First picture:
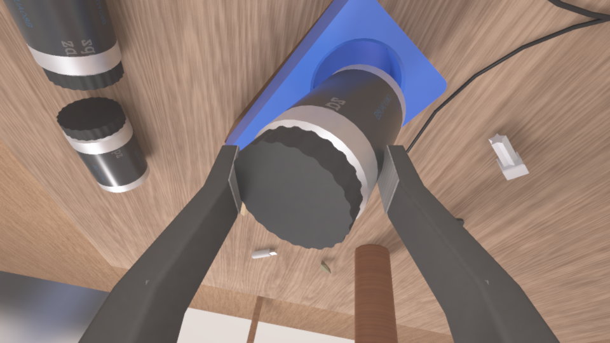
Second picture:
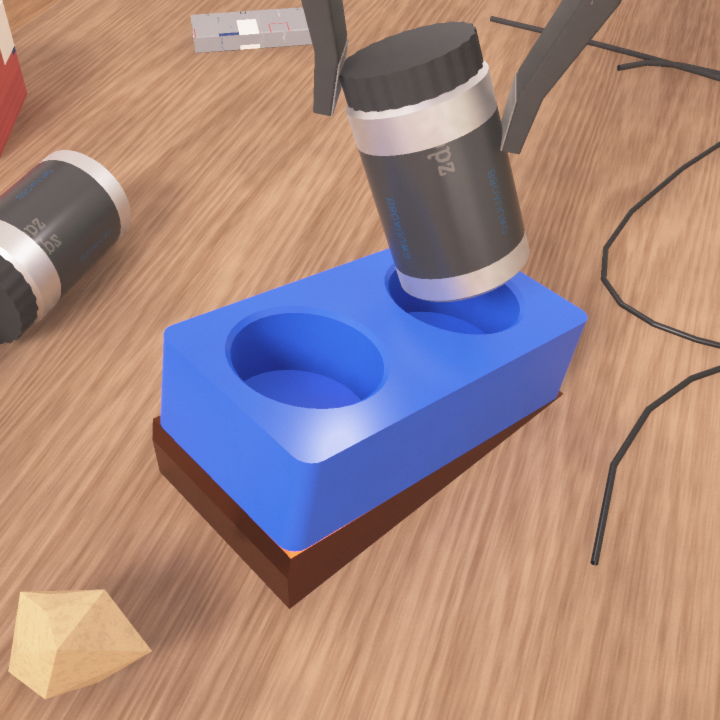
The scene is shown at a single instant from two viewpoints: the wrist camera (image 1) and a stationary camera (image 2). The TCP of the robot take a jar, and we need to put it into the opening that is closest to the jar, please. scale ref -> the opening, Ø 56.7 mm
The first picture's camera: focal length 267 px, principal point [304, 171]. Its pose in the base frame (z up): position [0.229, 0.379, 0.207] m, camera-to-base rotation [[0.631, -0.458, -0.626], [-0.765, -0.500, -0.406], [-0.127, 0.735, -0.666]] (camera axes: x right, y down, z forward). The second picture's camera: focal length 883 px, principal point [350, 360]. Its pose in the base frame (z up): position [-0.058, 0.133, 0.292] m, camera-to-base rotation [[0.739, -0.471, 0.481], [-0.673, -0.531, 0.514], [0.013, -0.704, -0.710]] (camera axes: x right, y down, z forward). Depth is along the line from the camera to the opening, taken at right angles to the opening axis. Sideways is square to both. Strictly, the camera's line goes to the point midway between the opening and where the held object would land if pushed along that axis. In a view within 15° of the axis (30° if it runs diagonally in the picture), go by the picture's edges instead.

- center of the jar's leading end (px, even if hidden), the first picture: [360, 108]
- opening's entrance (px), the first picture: [357, 89]
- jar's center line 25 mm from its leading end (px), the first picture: [346, 126]
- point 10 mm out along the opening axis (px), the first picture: [359, 95]
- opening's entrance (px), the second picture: [455, 291]
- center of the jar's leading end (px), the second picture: [464, 268]
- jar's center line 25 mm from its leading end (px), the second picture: [449, 213]
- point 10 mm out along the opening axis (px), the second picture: [460, 271]
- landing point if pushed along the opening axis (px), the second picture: [456, 299]
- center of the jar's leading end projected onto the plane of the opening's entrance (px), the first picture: [357, 98]
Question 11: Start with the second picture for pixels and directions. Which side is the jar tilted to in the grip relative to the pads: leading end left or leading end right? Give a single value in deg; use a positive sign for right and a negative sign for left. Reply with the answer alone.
27
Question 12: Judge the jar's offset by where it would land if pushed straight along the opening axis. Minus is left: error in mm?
1.2 mm
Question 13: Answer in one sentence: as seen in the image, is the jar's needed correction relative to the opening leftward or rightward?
Its needed correction is leftward.
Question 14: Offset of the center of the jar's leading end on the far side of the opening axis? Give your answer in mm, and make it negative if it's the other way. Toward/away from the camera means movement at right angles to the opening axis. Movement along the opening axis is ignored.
-5.8
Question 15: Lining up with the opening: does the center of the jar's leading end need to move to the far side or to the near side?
far side
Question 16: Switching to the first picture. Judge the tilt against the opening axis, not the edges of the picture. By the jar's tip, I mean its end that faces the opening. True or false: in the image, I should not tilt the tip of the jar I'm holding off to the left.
False
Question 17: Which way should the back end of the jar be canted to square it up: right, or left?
It should be canted right.
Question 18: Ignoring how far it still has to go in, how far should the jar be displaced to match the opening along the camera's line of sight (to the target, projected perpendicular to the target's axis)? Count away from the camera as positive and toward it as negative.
-5.6 mm
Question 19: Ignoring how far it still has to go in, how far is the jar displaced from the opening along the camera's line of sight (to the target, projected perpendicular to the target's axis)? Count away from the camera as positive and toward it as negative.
+5.6 mm
